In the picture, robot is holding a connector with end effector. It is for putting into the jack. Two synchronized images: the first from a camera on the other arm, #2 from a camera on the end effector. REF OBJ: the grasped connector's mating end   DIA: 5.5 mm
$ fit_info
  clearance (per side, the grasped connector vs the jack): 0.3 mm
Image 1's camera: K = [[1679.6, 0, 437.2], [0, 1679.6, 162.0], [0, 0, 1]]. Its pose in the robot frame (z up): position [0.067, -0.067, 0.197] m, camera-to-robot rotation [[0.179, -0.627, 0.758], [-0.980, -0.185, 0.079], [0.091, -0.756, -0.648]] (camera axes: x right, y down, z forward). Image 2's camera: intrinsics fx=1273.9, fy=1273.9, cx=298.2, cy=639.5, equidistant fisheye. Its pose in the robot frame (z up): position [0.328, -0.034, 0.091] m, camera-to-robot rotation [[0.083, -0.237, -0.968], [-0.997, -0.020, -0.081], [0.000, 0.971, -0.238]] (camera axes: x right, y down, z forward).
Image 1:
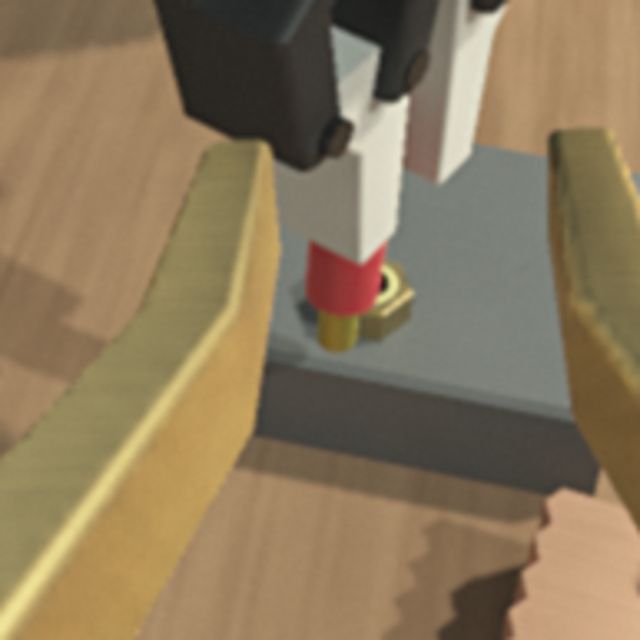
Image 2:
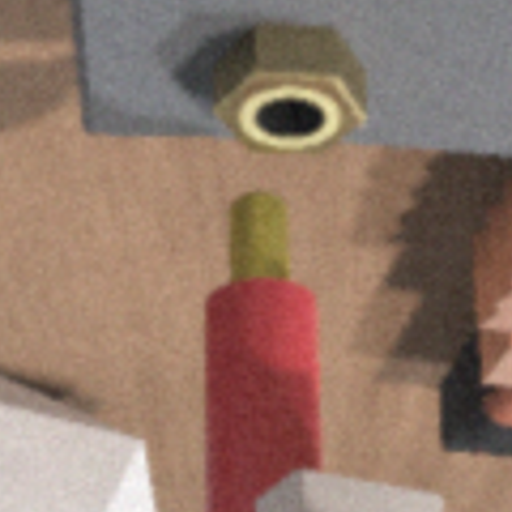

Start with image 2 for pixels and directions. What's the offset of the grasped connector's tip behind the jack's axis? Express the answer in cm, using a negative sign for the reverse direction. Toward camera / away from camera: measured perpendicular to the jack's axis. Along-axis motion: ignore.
1.29

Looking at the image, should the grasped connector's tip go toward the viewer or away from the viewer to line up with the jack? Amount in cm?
1.29 cm toward
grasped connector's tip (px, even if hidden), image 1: [335, 342]

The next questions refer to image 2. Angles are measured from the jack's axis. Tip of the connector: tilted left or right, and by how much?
Left by 1.7°

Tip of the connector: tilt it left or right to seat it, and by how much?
Right by 1.7°

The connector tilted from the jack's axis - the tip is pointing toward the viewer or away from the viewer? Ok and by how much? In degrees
1.7 deg toward
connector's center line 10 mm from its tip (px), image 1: [341, 293]
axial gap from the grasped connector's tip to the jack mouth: 0.02 cm
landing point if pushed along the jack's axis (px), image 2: [258, 199]
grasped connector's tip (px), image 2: [258, 201]
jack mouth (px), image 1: [369, 282]
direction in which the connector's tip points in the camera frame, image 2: [-0.03, -0.98, 0.21]
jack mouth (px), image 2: [290, 118]
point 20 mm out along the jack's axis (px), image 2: [289, 321]
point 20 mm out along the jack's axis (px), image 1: [378, 179]
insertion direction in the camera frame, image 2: [0.00, -0.97, 0.24]
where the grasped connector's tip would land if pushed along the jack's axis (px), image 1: [335, 343]
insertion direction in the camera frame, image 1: [-0.09, 0.76, 0.65]
